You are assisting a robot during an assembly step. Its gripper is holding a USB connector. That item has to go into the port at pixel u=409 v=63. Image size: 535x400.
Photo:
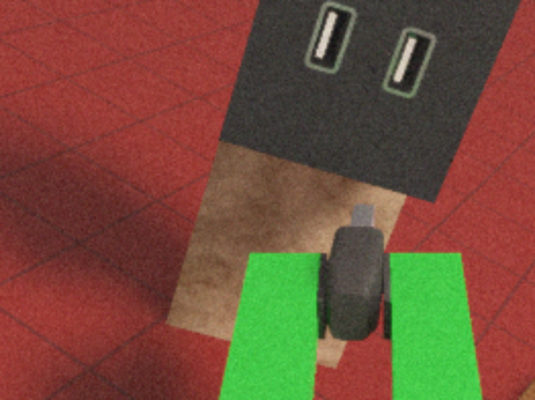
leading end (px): (364, 228)
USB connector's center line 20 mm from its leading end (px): (355, 278)
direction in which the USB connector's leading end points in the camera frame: [0.07, -0.41, 0.91]
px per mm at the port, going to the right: 5.0
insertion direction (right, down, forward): [0.00, -0.46, 0.89]
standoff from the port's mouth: 4.1 mm
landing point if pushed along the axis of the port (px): (364, 218)
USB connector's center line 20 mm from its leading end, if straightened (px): (363, 283)
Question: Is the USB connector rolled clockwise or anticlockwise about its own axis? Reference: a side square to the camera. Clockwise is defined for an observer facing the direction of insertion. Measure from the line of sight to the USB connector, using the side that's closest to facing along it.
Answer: anticlockwise
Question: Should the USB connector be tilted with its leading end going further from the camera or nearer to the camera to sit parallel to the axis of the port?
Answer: nearer
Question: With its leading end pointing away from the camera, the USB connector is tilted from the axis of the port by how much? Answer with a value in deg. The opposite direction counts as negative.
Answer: 3
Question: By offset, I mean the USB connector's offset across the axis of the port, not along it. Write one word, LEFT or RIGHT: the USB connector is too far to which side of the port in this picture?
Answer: LEFT
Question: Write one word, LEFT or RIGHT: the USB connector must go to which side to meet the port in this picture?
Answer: RIGHT
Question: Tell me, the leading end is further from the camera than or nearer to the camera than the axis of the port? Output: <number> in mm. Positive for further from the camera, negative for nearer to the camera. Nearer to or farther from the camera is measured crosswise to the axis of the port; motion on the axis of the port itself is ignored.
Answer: 36.2
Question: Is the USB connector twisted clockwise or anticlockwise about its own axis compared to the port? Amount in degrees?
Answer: 19° anticlockwise
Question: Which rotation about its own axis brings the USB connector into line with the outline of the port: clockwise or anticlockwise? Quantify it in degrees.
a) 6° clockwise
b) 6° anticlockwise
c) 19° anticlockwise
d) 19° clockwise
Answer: d
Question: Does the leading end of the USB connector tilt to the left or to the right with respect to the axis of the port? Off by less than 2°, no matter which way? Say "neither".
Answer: right
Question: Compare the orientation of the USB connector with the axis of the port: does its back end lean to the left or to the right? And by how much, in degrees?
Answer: 4° left
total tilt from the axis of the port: 5°
